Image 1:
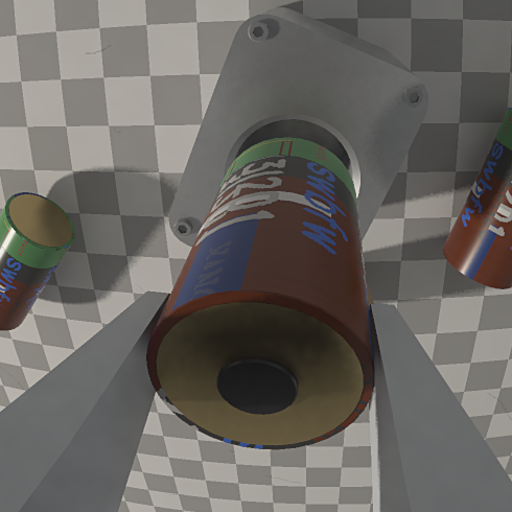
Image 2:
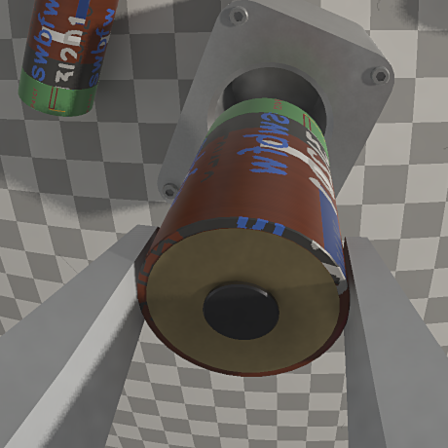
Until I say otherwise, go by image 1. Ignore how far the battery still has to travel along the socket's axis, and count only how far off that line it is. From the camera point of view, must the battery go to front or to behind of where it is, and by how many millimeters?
To behind, 2 mm

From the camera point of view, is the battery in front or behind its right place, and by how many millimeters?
In front, 2 mm

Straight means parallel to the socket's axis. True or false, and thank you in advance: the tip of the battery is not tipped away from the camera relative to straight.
True

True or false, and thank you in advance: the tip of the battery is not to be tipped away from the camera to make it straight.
False

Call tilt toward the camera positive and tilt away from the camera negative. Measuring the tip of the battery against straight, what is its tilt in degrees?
+2.5°
